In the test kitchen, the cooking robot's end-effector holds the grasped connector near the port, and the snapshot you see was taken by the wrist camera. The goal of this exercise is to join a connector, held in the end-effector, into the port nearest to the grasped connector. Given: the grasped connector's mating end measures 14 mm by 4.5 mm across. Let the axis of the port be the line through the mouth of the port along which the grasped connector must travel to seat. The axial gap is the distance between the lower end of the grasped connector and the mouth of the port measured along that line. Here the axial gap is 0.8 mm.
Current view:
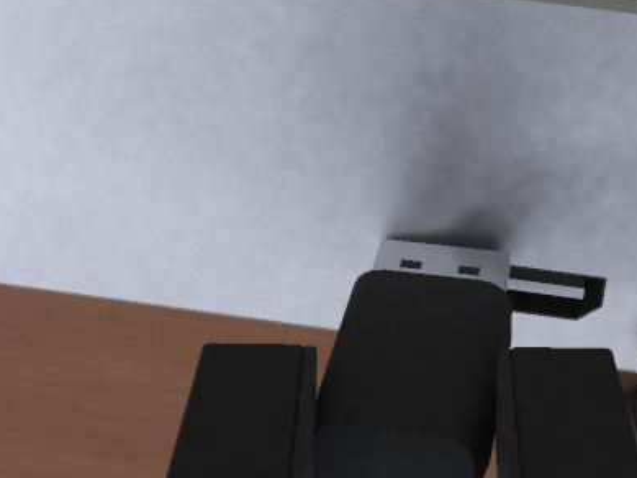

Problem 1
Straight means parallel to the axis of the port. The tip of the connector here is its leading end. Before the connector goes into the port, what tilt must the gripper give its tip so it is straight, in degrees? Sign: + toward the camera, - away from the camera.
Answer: -2°
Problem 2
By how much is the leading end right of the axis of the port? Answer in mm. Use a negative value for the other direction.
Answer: -9.6
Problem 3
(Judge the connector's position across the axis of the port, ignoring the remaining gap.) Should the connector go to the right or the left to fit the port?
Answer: It should go to the right.
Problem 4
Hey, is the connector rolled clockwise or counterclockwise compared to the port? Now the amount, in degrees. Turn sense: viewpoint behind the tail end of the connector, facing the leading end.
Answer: 6° counterclockwise
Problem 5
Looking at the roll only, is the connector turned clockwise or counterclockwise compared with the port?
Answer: Counterclockwise
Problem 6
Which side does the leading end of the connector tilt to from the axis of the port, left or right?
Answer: Right
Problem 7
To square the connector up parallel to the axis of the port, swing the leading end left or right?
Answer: Left
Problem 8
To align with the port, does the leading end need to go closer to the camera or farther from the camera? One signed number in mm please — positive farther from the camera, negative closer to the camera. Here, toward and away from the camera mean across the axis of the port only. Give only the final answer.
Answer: 3.6
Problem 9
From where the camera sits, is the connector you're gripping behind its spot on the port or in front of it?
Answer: In front
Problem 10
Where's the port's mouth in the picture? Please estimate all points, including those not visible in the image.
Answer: (532, 291)
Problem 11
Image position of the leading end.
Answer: (445, 261)
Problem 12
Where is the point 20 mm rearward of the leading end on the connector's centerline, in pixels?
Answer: (415, 382)
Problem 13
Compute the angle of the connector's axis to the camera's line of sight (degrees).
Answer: 36
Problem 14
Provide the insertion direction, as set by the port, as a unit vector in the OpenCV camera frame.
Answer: [0.09, -0.33, 0.94]
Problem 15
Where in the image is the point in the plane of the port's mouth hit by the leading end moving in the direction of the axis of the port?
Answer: (446, 257)
